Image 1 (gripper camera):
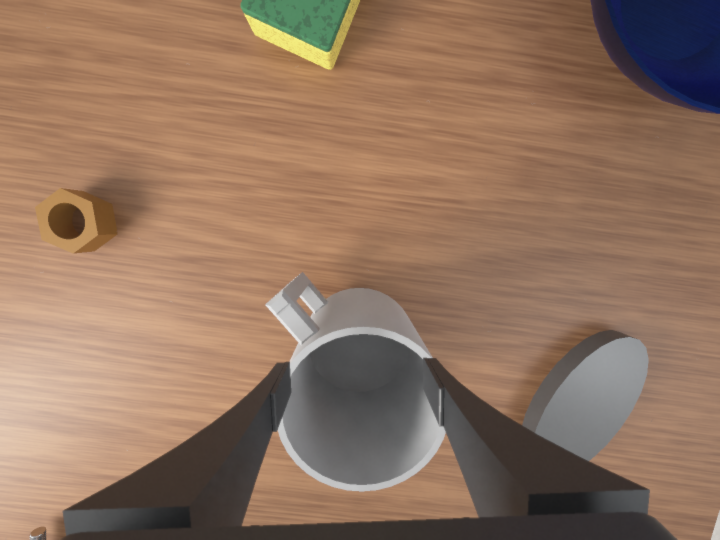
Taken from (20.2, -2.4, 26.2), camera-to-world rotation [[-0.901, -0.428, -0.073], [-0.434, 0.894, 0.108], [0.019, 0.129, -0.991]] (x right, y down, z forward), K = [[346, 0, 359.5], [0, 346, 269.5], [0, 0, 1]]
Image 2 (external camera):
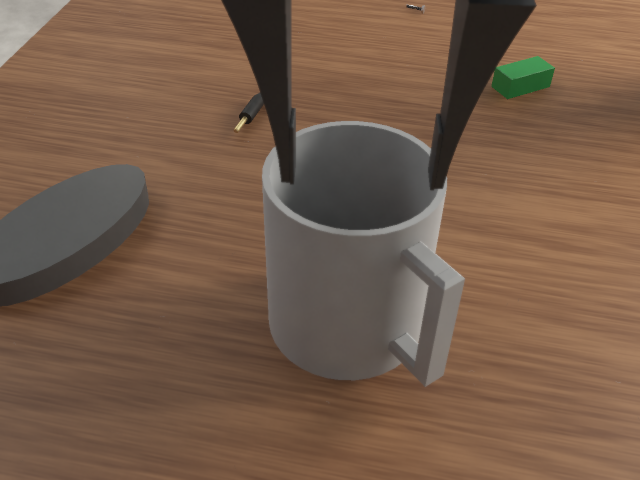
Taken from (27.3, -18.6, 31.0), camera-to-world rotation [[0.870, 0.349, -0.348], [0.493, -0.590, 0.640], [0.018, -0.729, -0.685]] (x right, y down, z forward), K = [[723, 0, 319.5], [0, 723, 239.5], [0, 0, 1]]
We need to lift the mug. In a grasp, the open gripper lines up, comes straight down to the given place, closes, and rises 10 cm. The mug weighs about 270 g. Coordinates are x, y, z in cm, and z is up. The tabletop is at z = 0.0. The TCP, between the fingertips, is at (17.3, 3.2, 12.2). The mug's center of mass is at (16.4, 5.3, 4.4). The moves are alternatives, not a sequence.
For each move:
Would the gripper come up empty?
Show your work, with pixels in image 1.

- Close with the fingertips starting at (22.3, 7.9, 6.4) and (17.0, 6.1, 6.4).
Open fingertips: (246, 367) and (340, 377)
Their height above the table: 6.4 cm
Way in: clear.
The fingers overlap it by 3.8 cm from their tips.
Width at the pads: 0.4 cm
Once gripped, the pads press on it head-on.
Weight: about 270 g
Center of mass: (354, 357), 3.7 cm horizontally from the middle of where it's gripped
The pads can hold that.
Answer: No.

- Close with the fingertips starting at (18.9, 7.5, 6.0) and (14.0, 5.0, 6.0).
Open fingertips: (301, 381) and (392, 378)
Their height above the table: 6.0 cm
Way in: a finger hits the mug at (287, 432).
Answer: Yes.
